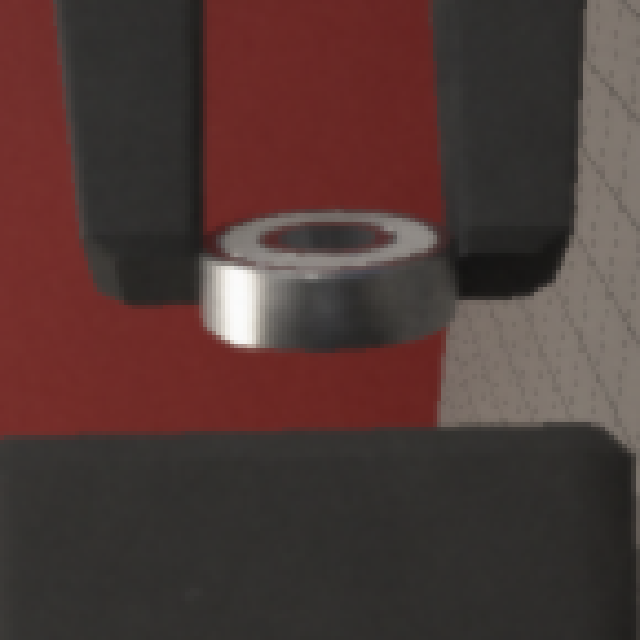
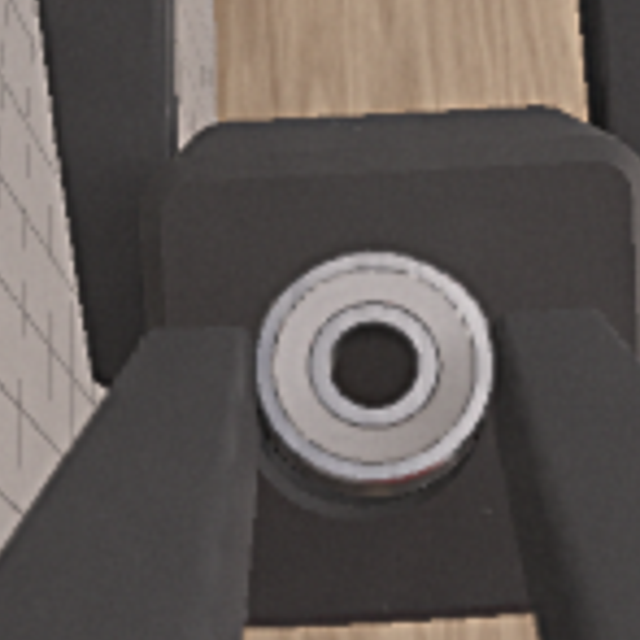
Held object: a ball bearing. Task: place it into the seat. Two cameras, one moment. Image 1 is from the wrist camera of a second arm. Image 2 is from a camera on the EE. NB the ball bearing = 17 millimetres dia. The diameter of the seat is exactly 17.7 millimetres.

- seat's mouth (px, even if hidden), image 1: (346,458)
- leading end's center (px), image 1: (328,311)
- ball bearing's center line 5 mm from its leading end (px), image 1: (327,239)
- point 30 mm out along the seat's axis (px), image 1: (334,45)
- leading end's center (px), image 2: (373,382)
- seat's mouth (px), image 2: (360,403)
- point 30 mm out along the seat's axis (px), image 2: (366,521)
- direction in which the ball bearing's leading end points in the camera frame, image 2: [0.01, 0.48, 0.87]
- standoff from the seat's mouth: 9.6 mm
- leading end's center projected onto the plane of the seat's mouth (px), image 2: (371,354)
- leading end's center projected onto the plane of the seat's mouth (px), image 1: (332,452)
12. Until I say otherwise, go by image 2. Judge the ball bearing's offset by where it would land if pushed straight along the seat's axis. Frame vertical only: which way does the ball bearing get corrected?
Toward the bottom
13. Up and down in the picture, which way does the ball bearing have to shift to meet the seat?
Down
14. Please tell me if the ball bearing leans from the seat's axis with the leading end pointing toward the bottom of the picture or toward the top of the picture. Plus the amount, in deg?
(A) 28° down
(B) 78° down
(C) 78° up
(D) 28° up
A
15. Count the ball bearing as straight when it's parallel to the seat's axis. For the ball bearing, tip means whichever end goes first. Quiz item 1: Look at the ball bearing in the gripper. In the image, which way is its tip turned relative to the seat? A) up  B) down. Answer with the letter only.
B
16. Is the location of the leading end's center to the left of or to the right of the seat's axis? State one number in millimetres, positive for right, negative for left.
0.8
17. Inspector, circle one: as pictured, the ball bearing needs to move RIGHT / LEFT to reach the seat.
Left
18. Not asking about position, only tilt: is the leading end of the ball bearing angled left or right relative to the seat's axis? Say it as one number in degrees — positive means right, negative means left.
1
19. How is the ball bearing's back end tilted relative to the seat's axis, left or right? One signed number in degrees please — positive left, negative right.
1
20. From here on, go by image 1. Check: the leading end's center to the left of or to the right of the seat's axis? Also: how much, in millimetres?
left, 0.9 mm
